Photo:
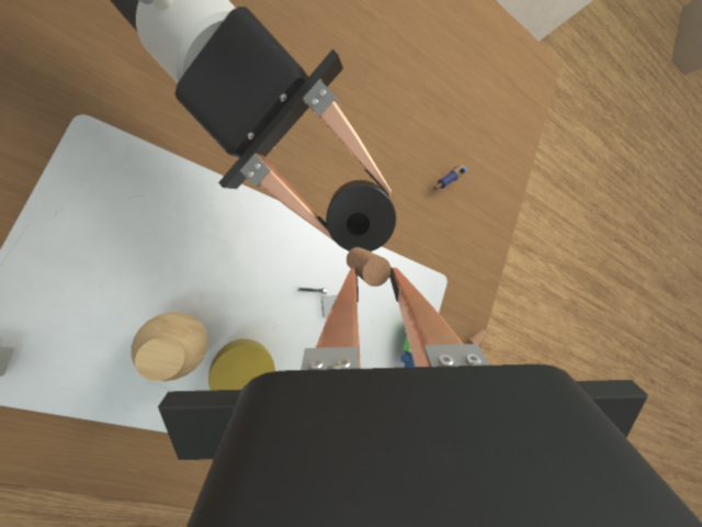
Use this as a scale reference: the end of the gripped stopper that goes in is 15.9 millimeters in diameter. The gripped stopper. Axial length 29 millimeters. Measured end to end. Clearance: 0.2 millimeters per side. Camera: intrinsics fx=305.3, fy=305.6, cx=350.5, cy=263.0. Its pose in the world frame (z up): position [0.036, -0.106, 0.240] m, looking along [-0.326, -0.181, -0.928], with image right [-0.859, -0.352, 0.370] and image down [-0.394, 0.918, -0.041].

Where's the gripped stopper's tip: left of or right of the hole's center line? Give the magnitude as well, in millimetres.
Left, 3.2 mm
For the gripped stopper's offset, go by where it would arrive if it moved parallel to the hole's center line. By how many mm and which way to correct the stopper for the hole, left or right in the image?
3.2 mm right
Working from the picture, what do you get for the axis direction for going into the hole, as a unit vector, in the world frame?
[-0.16, -0.49, -0.86]
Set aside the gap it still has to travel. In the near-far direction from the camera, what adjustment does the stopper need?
Move it nearer the camera.
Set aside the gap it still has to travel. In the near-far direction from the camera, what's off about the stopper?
It's too far from the camera.
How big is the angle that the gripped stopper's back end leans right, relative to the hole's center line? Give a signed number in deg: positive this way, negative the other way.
21
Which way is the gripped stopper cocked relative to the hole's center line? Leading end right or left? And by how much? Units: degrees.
Left, 21 deg
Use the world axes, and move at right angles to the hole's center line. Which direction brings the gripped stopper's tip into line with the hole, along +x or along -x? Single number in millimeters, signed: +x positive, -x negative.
5.7
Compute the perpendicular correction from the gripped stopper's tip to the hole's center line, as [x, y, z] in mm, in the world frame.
[5.7, -12.5, 6.0]
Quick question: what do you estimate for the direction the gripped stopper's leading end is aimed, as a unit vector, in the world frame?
[0.12, -0.27, -0.96]
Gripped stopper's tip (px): [356, 258]
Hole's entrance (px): [358, 224]
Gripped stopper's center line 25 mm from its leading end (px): [373, 269]
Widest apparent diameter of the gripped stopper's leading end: 23 px
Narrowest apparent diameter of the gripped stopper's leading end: 20 px
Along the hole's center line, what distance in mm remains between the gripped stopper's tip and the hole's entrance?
Hard to tell when looking along the axis: probably 10 to 33 mm. A side view would settle it.
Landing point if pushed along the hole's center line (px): [355, 245]
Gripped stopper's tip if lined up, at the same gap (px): [359, 235]
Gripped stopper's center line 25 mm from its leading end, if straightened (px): [357, 274]
